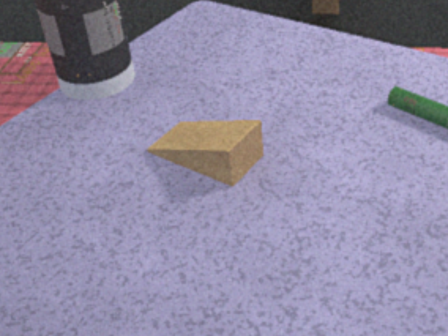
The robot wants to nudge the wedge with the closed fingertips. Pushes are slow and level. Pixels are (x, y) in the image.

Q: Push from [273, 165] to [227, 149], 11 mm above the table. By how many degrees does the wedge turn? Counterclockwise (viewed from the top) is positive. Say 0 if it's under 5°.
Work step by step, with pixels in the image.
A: In the image, it goes mostly left.
The center of mass is at [215, 146].
The push's line passes through the center of mass.
Pushing left, through the center of mass, slides it with almost no turn.
Answer: 0
